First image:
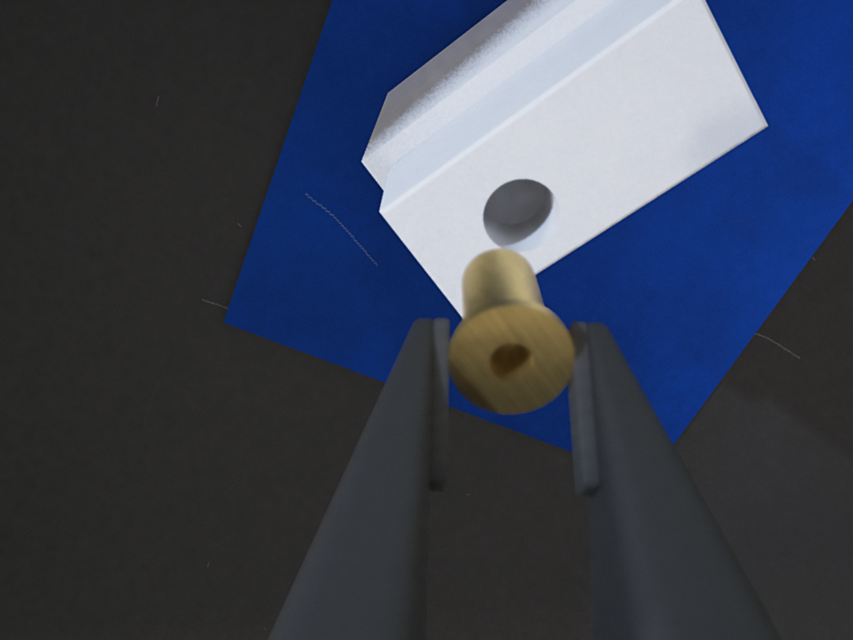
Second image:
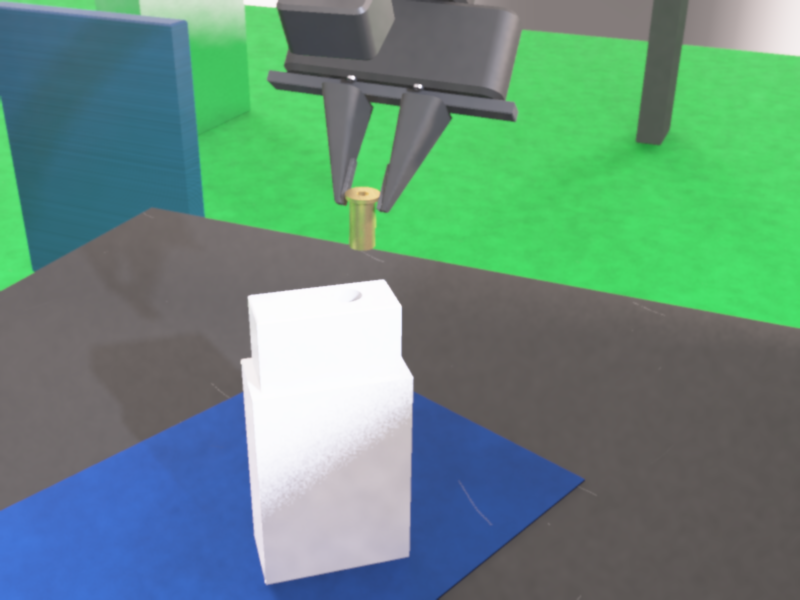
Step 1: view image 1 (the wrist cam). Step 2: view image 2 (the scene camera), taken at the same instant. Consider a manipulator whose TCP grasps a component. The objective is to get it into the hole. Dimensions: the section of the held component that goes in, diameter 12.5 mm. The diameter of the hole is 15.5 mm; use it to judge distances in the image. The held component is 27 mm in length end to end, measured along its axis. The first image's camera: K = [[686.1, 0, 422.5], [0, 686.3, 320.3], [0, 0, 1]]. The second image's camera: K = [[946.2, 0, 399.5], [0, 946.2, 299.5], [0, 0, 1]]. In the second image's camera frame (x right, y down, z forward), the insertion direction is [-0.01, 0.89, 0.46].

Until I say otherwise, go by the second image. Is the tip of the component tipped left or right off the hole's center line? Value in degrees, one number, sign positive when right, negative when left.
-1
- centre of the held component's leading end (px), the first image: x=498, y=283
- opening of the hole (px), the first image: x=520, y=216
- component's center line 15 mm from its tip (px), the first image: x=504, y=322
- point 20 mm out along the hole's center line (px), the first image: x=534, y=251
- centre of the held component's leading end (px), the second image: x=362, y=245
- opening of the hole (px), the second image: x=347, y=295
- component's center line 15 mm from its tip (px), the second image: x=362, y=216
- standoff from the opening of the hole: 27.2 mm
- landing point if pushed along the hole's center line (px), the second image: x=362, y=294
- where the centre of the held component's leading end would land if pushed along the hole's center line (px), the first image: x=486, y=230
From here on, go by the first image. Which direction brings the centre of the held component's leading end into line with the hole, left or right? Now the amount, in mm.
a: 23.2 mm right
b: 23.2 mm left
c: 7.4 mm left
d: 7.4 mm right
d
